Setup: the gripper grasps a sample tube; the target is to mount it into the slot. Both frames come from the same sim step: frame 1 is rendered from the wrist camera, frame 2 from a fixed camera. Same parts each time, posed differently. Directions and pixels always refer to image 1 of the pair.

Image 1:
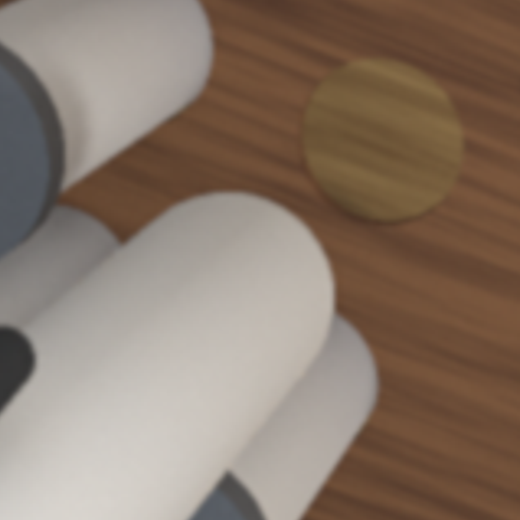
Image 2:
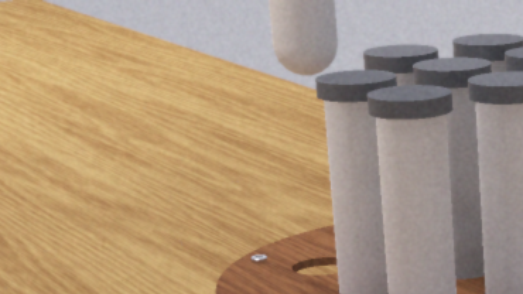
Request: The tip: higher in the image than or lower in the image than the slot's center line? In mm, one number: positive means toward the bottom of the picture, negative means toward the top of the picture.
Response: 0
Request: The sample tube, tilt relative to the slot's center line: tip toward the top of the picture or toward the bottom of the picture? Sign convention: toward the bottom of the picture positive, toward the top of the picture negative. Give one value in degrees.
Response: 0
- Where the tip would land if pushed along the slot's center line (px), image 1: [380, 143]

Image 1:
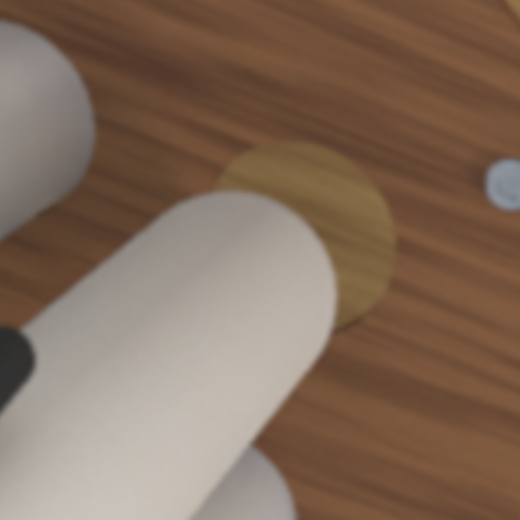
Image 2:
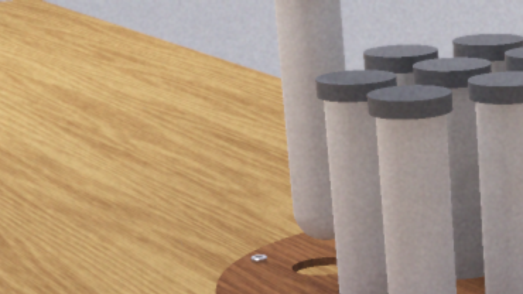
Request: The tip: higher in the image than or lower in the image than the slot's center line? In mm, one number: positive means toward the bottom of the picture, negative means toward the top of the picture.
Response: 1
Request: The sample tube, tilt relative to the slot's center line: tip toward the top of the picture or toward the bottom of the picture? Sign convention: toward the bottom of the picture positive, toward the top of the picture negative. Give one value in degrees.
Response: 0
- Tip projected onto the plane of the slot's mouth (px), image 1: [279, 247]

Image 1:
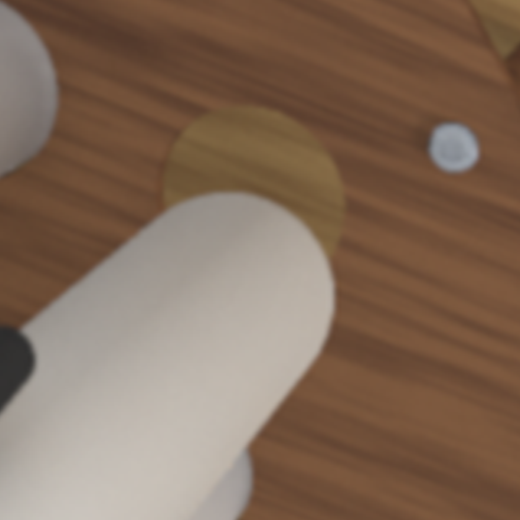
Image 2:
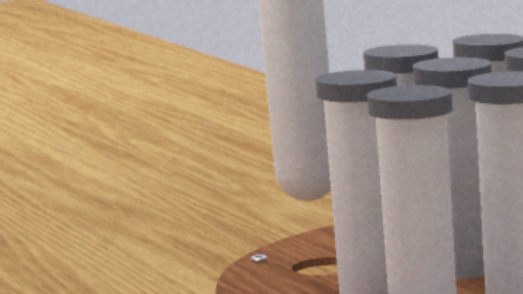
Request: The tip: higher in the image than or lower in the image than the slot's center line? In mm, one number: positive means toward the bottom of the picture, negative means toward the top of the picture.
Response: 2
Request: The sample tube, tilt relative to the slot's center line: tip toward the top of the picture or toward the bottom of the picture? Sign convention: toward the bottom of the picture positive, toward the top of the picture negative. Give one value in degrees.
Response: 0
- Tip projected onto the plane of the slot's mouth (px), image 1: [304, 222]

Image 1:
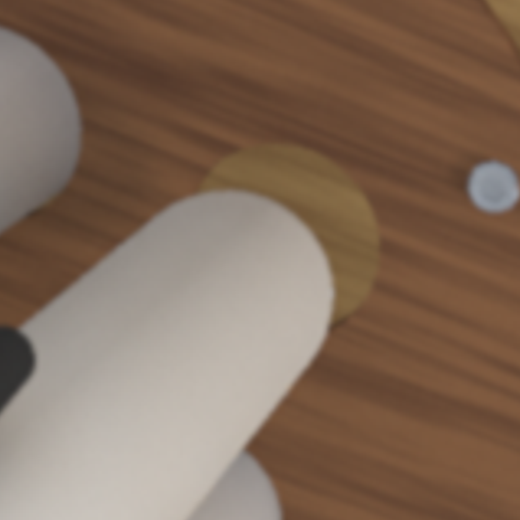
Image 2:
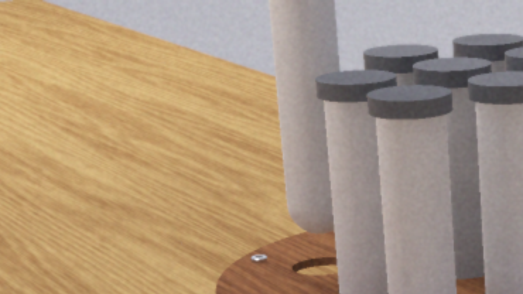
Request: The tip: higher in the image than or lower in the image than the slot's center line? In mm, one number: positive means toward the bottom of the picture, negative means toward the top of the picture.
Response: 0
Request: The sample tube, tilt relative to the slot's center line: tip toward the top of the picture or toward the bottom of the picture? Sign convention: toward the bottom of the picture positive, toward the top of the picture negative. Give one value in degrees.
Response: 0
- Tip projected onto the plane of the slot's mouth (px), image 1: [280, 241]
